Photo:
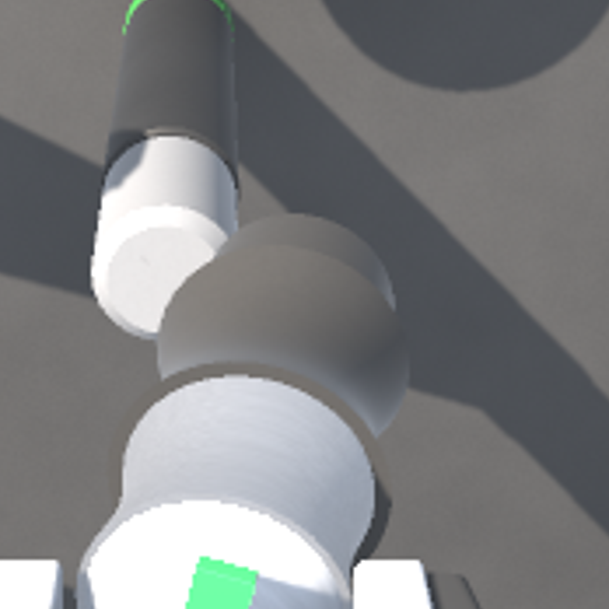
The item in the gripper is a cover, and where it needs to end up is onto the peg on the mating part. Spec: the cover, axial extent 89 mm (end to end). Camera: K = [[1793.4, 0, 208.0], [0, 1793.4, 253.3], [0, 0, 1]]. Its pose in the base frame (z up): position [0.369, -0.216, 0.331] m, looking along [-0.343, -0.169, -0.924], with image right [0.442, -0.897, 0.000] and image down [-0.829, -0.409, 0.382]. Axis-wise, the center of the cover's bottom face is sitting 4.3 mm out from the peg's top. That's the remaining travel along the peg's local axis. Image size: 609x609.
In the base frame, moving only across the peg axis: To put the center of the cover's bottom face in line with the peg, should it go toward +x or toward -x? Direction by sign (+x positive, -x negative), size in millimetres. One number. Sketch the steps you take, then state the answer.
Move to the right ≈ -16.8 mm, along [0.47, -0.88, 0.00]
Move away from the viewer ≈ -1.3 mm, along [-0.88, -0.47, 0.00]
x: -16.8 × 0.47 + -1.3 × -0.88 = -6.8 mm
Final answer: -6.8
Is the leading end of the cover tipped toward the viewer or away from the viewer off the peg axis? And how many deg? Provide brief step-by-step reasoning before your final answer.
Leading end at (298,299)
50 mm back along its center line: (236,526)
If it were straight, that would be at (321,502)
The difference has a component of 26.0 px away from the viewer
At about 8.64 px/mm, that's 26.0 / 8.64 = 3.0 mm
Its tail end leans asin(3.0 / 50) = 3° that way, so its leading end points toward the viewer
Final answer: toward, 3°
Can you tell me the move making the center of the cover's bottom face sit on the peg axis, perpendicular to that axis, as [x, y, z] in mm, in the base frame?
[-6.8, 15.4, 0.0]
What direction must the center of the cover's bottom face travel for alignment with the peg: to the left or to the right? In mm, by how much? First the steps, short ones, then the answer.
Leading end at (298,299), peg at (165,280)
Gap along the axis ≈ 4.3 mm
Pushed straight on, it lands at (296,285)
Its miss has a component of 131.3 px to the right
Scale that way ≈ 7.83 px/mm
Offset = 131.3 / 7.83 = 16.8 mm
Final answer: left, 16.8 mm
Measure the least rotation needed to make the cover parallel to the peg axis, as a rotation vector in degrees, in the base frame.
[7, 8, 0]
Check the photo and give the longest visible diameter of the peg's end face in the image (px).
117 px
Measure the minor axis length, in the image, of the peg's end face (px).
107 px
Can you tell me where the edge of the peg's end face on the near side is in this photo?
(162,226)
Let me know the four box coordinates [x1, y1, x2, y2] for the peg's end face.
[106, 226, 223, 333]
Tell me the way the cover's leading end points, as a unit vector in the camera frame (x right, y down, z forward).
[0.17, -0.44, 0.88]
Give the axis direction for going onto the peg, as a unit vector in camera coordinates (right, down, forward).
[0.00, -0.38, 0.92]
